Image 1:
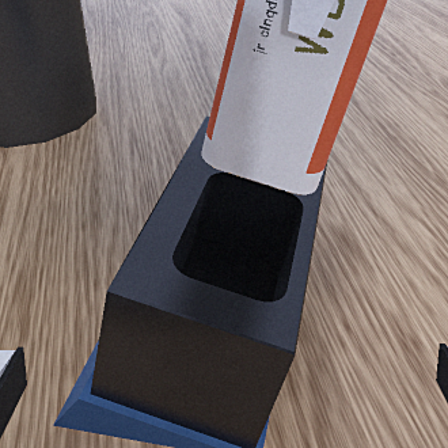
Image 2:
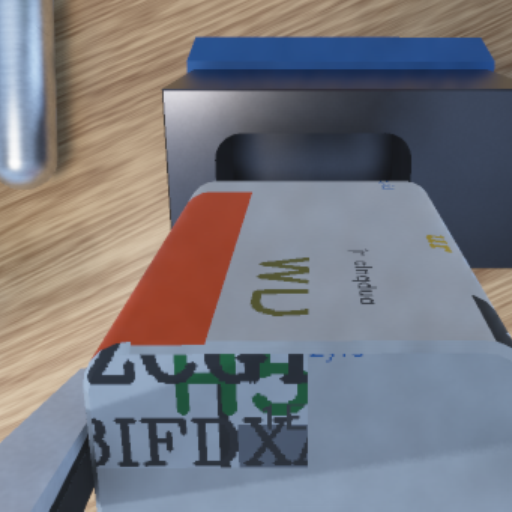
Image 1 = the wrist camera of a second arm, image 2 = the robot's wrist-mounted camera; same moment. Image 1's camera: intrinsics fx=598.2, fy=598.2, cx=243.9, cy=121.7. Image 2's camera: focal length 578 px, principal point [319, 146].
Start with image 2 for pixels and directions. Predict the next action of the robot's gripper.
It's lined up and straight, so guide it straight in.
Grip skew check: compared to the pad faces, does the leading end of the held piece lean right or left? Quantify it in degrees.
0°
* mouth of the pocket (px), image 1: [243, 229]
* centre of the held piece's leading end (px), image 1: [271, 134]
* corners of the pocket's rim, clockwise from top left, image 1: [213, 167], [306, 197], [283, 309], [165, 269]
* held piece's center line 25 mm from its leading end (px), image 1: [297, 48]
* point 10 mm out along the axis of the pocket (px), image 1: [251, 203]
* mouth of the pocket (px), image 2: [313, 194]
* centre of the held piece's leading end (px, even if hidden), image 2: [310, 249]
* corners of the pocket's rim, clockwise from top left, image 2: [213, 133], [412, 132], [407, 252], [219, 253]
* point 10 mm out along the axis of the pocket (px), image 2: [314, 208]
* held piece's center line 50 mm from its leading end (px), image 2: [308, 438]
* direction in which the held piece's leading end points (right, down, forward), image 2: [-0.01, -0.24, 0.97]
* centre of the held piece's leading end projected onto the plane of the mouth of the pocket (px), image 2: [309, 192]
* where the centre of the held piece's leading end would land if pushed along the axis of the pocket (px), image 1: [241, 231]
